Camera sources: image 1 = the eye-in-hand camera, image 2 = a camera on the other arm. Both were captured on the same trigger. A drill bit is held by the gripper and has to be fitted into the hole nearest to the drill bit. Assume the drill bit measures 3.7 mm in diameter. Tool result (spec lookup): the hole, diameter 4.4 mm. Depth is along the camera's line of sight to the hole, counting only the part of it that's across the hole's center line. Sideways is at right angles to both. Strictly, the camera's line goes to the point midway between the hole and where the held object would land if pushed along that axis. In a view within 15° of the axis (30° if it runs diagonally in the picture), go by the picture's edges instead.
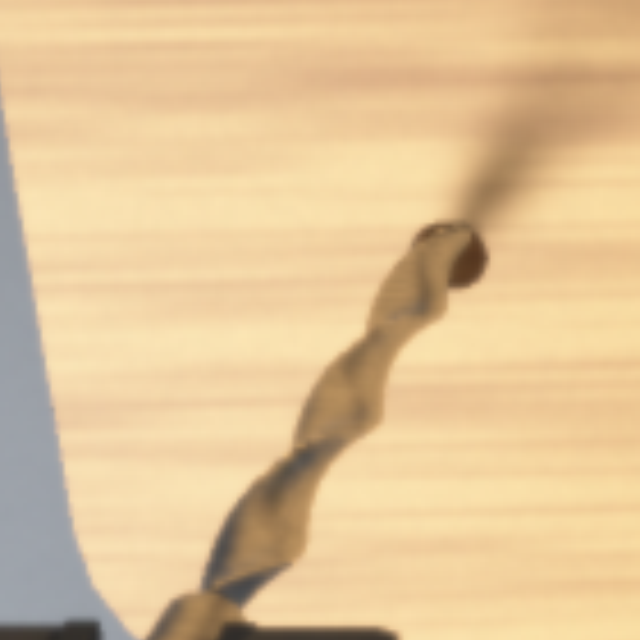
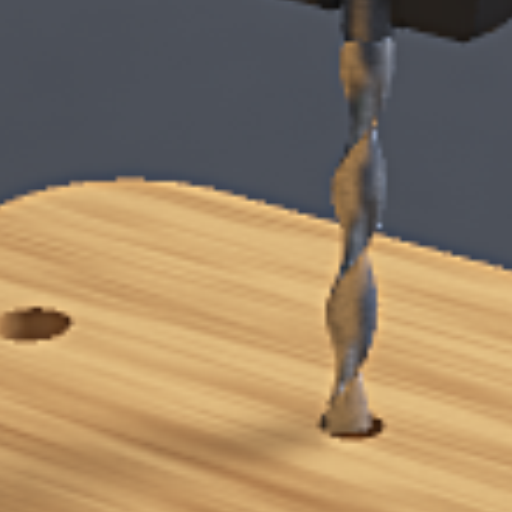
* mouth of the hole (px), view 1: (448,256)
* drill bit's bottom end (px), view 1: (448,244)
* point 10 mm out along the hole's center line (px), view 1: (399,360)
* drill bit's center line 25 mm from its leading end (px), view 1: (256,550)
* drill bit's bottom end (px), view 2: (344,426)
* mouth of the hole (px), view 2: (353,426)
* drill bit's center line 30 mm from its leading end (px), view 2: (368,28)
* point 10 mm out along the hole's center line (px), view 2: (352,294)
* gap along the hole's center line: 0.3 mm
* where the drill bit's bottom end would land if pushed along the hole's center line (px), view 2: (344,430)
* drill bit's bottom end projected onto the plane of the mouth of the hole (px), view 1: (449,242)
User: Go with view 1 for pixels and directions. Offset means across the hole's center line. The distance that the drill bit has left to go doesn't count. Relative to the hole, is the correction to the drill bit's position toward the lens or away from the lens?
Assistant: Away from the lens
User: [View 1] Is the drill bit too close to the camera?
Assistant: Yes.
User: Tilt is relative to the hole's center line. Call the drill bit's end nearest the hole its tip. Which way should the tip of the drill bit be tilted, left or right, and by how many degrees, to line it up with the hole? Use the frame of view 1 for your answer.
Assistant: Left, 4 degrees
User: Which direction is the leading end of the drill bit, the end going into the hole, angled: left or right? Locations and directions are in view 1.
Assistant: right
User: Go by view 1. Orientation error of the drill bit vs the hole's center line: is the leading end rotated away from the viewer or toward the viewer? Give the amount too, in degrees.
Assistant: toward, 2°
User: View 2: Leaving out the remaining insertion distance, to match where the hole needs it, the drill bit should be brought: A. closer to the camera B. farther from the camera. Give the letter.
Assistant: B
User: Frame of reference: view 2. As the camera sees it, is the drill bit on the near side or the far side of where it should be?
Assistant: the near side
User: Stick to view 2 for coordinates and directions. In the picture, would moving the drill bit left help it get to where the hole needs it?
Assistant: No
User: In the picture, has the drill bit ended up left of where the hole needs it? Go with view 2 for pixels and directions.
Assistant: Yes
